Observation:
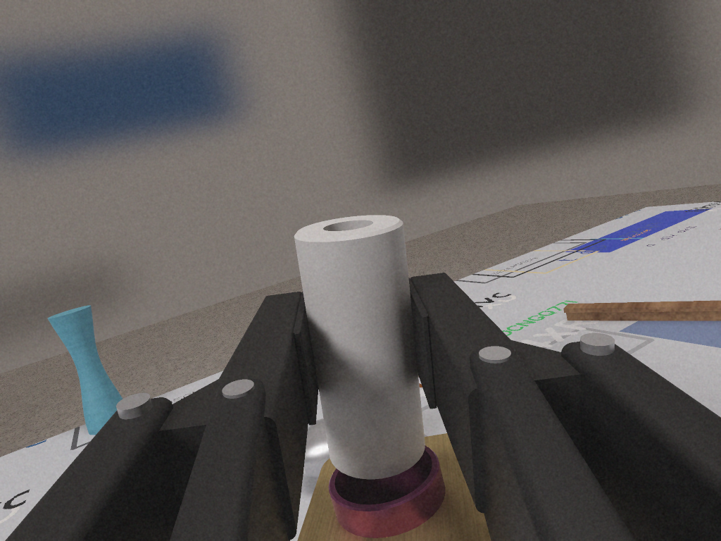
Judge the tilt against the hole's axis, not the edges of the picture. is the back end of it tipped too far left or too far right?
right
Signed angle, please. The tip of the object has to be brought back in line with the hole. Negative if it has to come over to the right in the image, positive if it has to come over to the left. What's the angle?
-6°
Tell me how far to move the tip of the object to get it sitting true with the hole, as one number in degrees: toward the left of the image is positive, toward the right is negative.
-6°
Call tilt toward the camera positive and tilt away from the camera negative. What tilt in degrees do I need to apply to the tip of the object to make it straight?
+7°
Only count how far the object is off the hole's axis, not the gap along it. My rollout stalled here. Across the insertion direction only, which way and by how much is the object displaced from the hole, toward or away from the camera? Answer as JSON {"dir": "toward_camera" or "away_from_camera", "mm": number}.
{"dir": "away_from_camera", "mm": 3.8}
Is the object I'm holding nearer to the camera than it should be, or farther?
It's farther than it should be.
